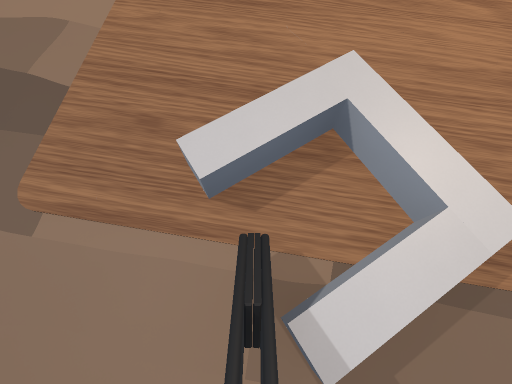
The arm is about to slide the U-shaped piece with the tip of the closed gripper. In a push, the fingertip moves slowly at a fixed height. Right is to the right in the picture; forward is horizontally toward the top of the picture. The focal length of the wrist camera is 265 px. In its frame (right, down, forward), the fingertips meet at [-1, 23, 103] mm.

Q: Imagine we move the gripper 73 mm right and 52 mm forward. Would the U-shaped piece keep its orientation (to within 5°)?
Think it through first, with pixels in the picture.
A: The push goes from [253, 252] to [413, 136].
In the picture, it goes mostly right.
The center of mass is at [351, 180].
The push's line passes through the center of mass.
Pushing right, through the center of mass, slides it with almost no turn.
Answer: Yes.
